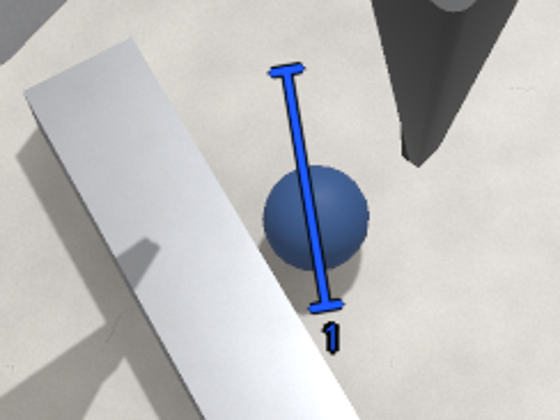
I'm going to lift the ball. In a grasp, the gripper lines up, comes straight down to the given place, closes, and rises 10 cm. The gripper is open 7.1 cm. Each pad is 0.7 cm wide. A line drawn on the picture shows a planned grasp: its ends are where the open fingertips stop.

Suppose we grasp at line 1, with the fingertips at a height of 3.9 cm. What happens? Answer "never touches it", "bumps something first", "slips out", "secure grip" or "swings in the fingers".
never touches it
